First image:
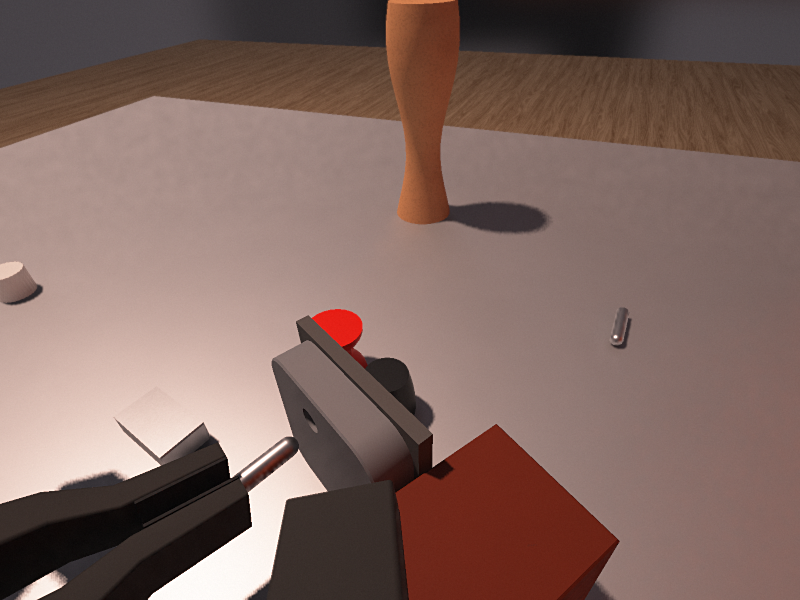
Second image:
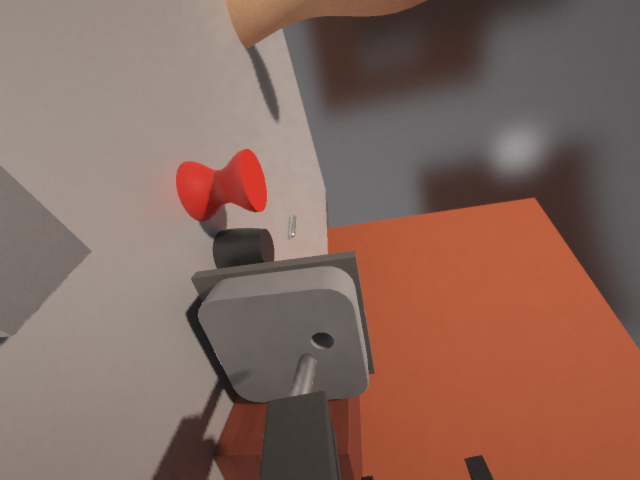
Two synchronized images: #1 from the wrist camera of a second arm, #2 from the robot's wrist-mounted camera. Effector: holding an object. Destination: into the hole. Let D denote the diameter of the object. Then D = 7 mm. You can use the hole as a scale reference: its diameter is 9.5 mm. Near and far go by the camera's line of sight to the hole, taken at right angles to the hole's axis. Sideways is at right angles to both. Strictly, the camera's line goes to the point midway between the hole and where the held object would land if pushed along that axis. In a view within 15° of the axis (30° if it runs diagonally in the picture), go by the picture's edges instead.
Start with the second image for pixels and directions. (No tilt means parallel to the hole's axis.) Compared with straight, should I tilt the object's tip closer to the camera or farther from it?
Farther from the camera.
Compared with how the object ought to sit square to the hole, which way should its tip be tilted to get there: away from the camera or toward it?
Away from the camera
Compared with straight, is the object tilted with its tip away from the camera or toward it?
It's tilted with its tip toward the camera.
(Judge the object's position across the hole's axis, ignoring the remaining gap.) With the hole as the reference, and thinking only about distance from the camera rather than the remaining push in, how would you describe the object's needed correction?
Closer to the camera
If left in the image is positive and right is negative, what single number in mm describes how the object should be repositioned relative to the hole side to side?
-5 mm
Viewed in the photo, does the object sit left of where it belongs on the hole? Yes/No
Yes
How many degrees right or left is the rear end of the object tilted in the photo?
4° left.
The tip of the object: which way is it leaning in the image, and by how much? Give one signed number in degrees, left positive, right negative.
-4°
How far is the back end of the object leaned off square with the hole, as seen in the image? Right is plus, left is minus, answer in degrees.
-4°
